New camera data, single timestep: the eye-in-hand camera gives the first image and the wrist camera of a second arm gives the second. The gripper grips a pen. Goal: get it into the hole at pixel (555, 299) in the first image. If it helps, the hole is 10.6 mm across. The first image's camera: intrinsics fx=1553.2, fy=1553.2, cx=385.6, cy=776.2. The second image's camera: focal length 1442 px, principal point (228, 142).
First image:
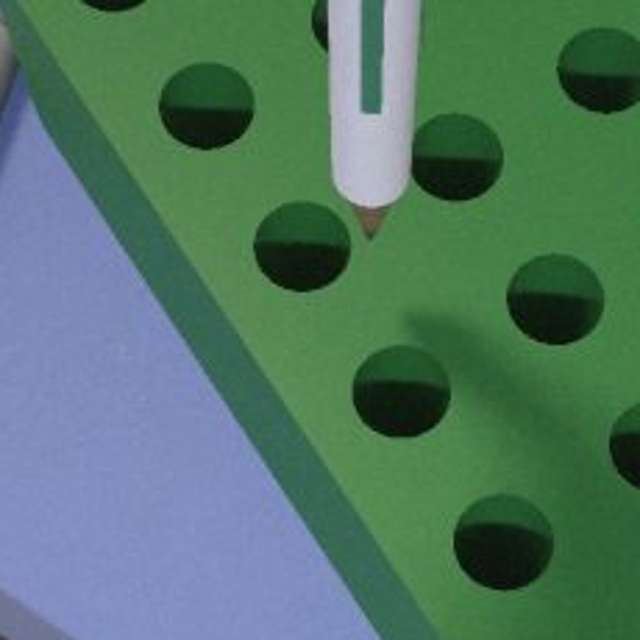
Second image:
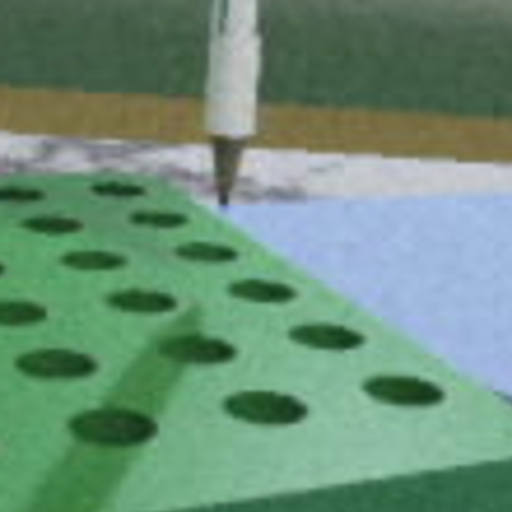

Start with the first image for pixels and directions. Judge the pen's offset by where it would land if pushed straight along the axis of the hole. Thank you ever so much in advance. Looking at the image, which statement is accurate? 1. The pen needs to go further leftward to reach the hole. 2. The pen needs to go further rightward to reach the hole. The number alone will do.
2

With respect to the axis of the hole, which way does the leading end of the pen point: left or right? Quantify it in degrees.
1° left

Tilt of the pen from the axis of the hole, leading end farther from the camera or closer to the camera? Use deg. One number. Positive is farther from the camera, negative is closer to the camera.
1
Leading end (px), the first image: (370, 236)
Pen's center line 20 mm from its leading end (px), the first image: (372, 123)
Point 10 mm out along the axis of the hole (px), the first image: (567, 252)
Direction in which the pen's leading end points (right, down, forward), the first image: [-0.02, 0.16, 0.99]
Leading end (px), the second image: (223, 210)
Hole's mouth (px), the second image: (92, 260)
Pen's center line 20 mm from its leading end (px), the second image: (232, 81)
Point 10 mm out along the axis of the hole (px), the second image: (96, 198)
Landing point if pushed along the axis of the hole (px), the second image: (218, 276)
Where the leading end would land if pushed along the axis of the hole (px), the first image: (370, 287)
